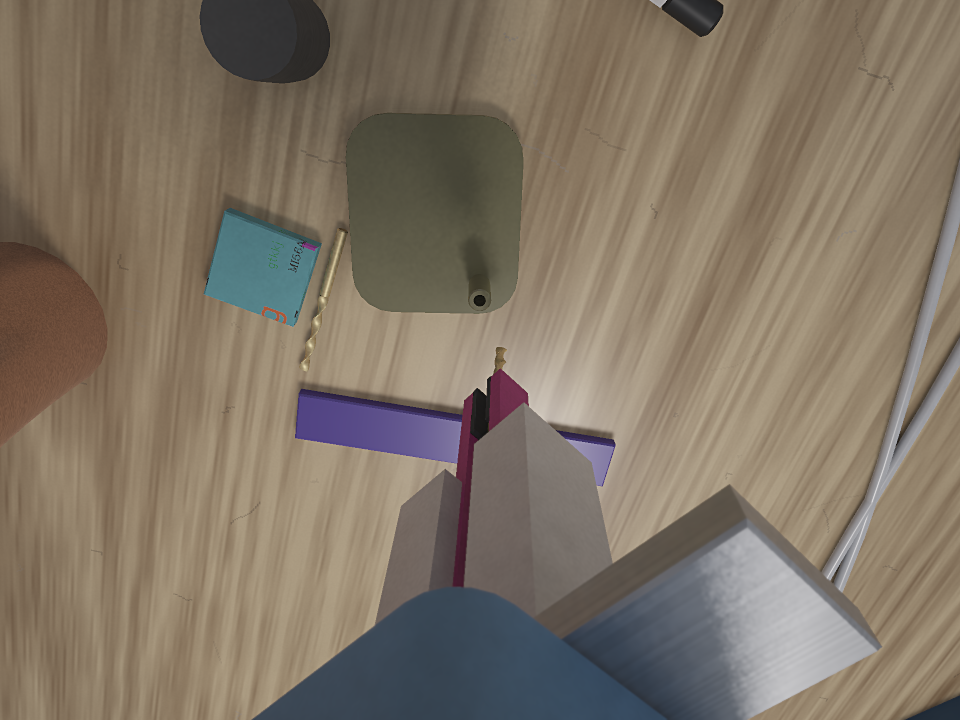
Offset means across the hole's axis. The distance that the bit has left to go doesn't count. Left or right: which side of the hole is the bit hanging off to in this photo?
right
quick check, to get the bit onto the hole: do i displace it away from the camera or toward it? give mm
toward the camera, 13.3 mm
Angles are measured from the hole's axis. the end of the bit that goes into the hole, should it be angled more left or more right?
left
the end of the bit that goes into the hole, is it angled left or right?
right
